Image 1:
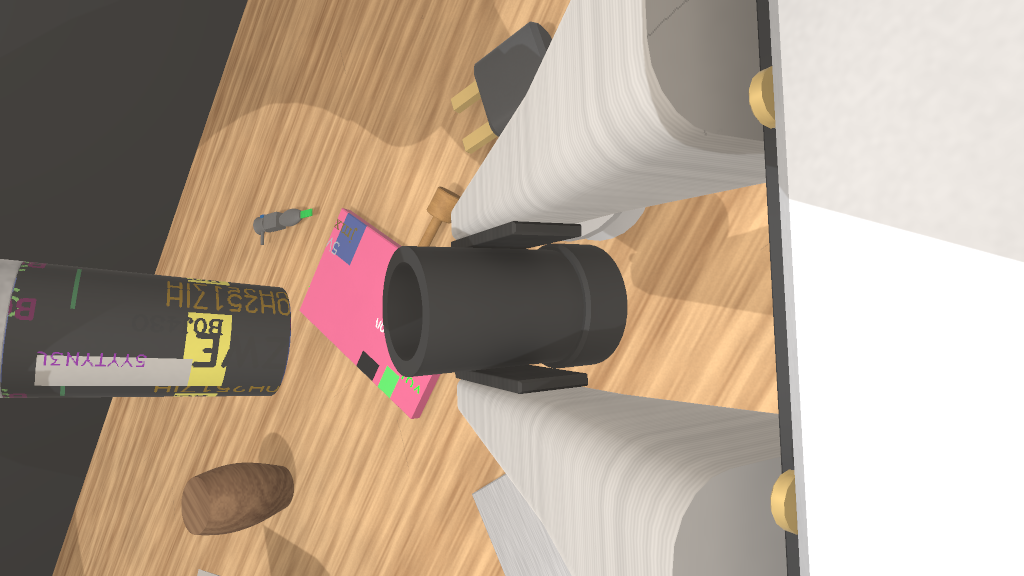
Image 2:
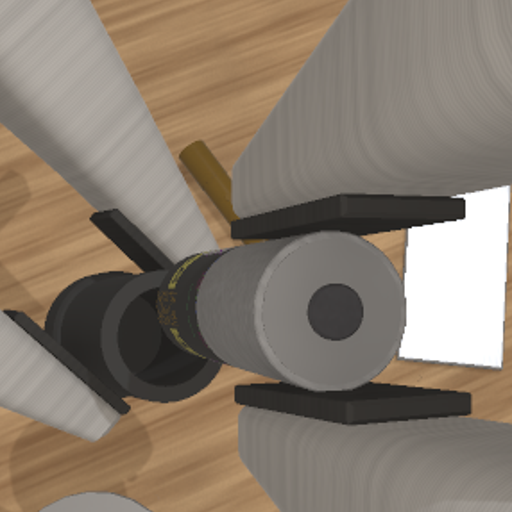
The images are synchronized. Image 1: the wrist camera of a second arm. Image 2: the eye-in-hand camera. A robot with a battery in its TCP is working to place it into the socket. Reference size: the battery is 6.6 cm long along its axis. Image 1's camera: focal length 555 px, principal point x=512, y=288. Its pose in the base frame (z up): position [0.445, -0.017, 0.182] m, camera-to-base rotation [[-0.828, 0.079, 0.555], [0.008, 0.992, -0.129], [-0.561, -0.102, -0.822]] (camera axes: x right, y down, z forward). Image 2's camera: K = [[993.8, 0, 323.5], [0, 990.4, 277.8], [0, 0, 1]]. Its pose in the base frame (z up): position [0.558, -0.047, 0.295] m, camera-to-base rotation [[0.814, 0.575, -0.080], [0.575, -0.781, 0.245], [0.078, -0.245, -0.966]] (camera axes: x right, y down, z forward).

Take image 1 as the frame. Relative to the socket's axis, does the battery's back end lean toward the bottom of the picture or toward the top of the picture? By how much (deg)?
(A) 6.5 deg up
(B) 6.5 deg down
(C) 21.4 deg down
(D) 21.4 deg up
A
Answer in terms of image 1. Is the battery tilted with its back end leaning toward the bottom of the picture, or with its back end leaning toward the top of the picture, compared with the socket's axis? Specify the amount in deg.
Up, 6.5 deg
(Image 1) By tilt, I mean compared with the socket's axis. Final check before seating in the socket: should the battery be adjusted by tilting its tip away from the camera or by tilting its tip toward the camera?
It should be adjusted by tilting its tip 5.0° toward the camera.
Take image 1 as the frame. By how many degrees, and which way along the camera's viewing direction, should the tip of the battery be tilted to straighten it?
5.0° toward the camera
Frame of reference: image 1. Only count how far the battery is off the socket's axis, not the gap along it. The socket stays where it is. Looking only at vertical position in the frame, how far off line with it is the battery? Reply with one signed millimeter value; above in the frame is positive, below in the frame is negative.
-4.3 mm
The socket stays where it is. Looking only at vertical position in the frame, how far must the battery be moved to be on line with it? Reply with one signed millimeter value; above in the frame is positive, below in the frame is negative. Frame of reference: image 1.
+4.3 mm
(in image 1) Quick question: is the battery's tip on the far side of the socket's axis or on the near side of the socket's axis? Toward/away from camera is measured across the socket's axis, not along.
Near side
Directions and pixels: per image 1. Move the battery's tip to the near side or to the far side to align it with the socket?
Far side
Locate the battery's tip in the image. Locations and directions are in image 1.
x=277, y=341
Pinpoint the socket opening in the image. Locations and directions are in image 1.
x=403, y=311
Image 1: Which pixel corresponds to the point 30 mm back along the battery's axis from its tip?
x=48, y=330
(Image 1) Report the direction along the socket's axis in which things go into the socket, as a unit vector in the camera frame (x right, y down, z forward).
[0.85, -0.01, 0.52]
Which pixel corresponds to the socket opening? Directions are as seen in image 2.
x=166, y=336
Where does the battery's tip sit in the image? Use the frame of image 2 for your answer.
x=209, y=304
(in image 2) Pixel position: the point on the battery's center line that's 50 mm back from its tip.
x=294, y=309
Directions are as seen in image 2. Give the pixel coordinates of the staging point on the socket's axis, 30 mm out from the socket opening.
x=222, y=338
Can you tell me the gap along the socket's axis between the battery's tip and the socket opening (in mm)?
24.1 mm
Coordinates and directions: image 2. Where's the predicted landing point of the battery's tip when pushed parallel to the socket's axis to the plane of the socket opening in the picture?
x=165, y=306
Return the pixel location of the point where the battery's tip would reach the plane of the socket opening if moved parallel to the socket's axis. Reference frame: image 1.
x=411, y=333
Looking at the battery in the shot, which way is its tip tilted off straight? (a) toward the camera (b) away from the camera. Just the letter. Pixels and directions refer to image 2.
b
